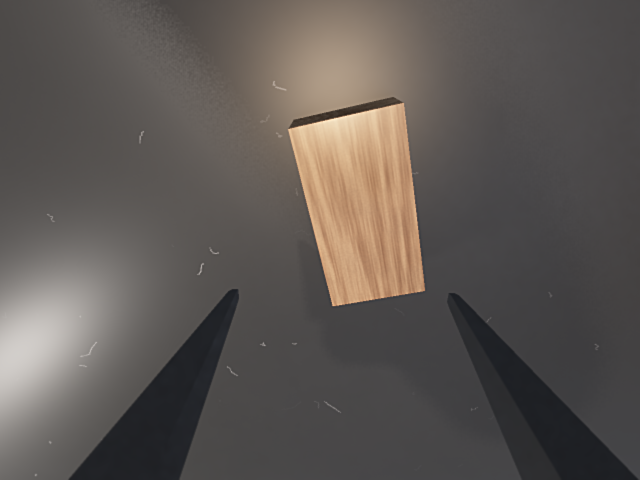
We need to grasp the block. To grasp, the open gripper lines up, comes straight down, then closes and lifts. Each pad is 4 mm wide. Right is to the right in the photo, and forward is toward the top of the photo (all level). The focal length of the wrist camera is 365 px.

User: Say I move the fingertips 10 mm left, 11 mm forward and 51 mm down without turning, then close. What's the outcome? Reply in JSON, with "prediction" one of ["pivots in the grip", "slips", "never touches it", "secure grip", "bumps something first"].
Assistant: {"prediction": "bumps something first"}

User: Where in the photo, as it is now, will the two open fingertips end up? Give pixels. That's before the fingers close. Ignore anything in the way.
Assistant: [239, 202] and [392, 204]

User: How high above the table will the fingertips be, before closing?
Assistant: 19 mm
